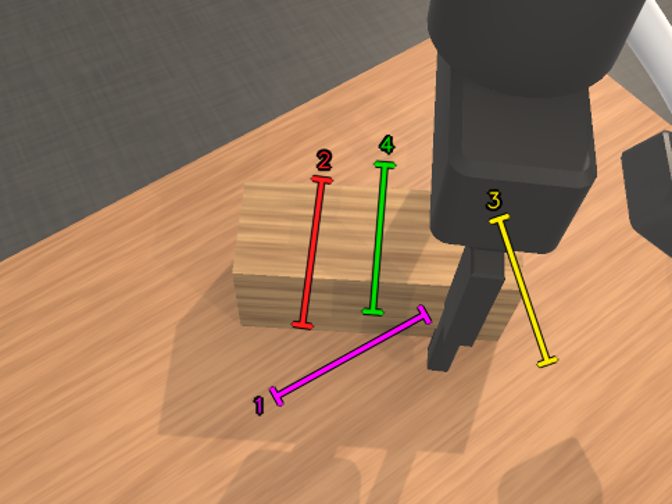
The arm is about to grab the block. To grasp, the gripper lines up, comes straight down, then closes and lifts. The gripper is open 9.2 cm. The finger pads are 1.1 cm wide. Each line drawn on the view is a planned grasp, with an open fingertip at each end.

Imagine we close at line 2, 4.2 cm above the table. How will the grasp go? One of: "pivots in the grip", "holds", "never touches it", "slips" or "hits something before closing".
holds
